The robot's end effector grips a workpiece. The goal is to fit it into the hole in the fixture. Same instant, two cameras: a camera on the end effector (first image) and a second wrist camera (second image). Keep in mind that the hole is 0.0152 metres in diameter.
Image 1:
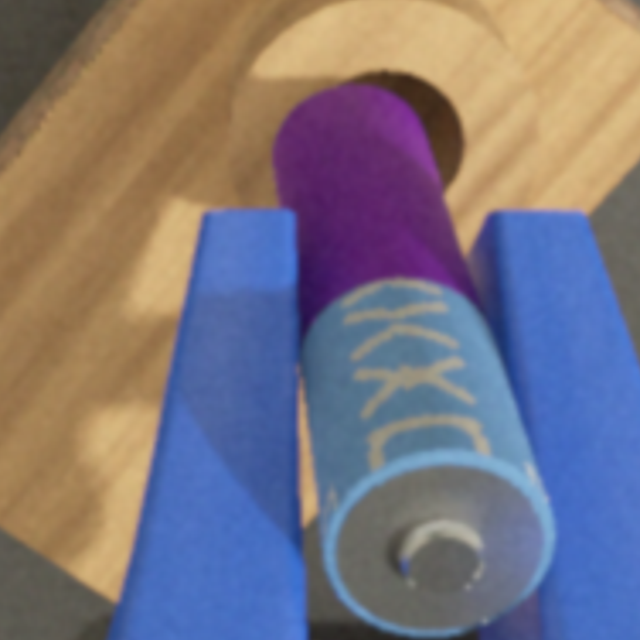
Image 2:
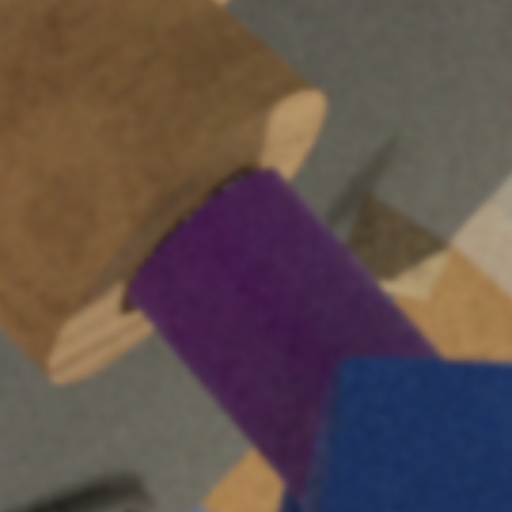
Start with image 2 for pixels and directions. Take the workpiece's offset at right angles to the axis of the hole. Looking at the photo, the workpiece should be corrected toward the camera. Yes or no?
No

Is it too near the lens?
Yes

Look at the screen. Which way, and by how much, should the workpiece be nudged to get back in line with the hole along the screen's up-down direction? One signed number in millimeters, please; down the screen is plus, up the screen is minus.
+0.9 mm

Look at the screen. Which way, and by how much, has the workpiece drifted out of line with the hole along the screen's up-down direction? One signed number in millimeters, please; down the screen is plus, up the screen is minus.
-0.9 mm

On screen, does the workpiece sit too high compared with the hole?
Yes

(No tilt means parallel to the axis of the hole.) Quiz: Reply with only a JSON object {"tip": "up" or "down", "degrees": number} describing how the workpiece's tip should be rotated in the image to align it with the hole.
{"tip": "down", "degrees": 6}

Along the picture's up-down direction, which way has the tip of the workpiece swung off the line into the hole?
Upward
